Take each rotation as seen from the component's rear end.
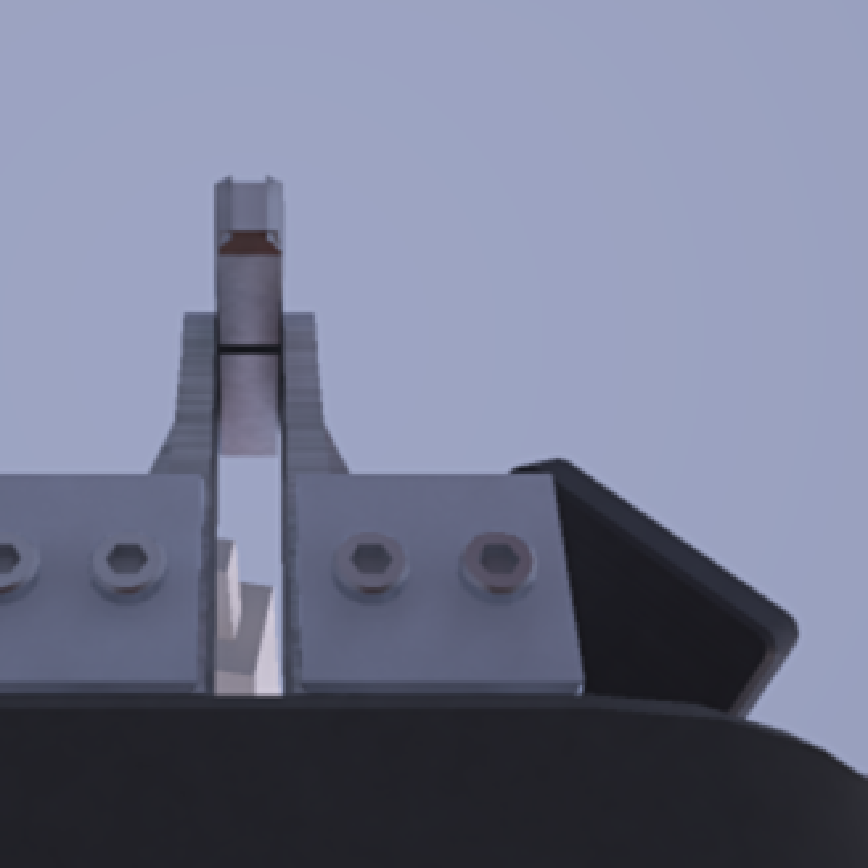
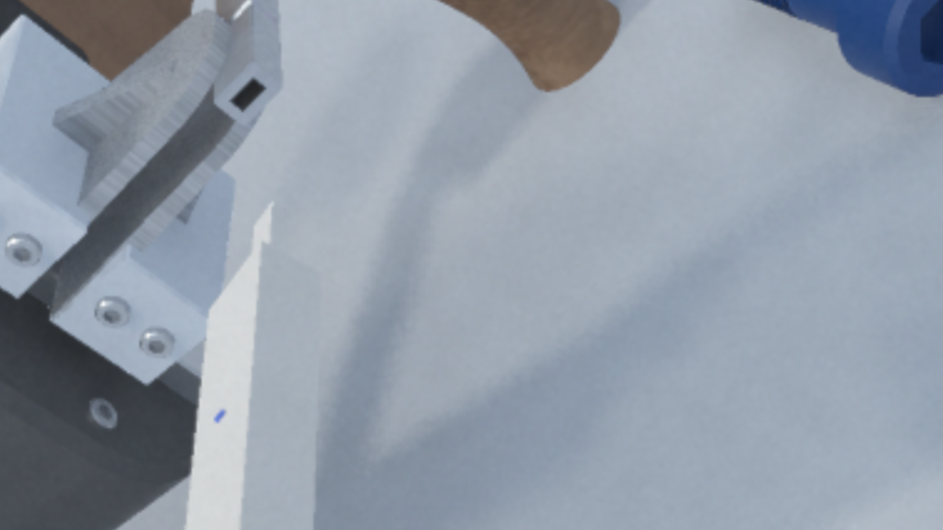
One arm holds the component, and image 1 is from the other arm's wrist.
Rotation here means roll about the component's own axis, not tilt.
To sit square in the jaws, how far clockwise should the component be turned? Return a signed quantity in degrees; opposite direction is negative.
-31

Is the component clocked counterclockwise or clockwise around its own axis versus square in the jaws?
clockwise

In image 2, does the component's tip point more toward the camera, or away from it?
away
